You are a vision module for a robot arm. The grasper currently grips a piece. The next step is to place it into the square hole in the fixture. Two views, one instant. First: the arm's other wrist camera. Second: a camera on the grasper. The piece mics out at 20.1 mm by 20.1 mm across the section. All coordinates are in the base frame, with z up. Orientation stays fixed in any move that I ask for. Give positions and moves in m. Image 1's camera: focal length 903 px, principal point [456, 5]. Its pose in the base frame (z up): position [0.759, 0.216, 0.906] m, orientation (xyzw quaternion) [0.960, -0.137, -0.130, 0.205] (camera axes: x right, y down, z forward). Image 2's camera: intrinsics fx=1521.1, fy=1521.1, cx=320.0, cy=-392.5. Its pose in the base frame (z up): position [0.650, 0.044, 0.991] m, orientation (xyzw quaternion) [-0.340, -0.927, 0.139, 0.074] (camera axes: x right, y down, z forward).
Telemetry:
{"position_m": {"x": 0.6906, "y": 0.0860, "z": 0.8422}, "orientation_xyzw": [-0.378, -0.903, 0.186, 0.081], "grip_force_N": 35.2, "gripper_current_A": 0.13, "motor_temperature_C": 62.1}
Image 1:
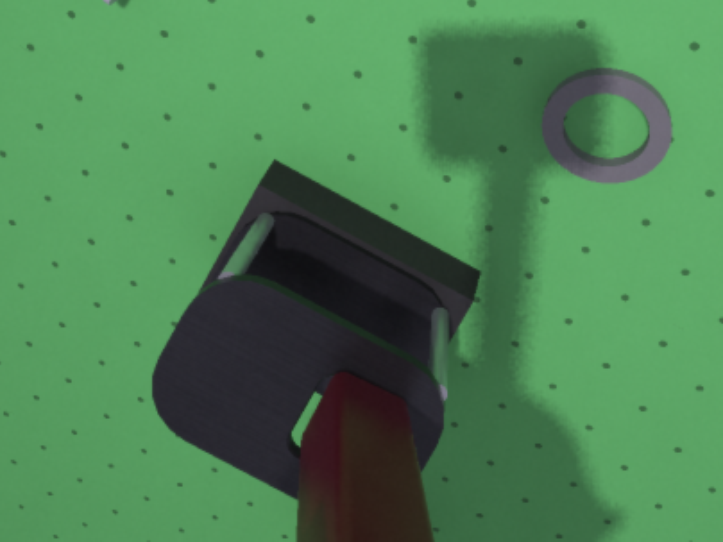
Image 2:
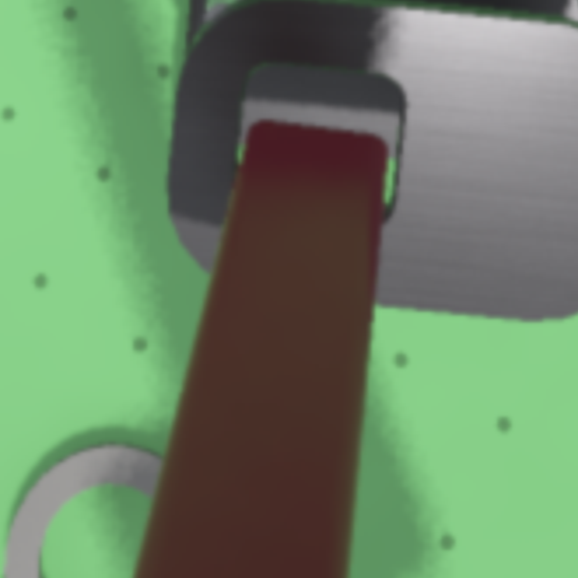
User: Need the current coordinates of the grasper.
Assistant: {"x": 0.6906, "y": 0.0860, "z": 0.8422}
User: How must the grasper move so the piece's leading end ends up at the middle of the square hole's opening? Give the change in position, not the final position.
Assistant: {"x": -0.0043, "y": -0.0037, "z": -0.0014}
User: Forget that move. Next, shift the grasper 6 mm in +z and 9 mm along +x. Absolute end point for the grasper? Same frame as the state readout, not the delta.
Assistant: {"x": 0.6996, "y": 0.0860, "z": 0.8482}
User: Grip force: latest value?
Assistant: 35.2 N
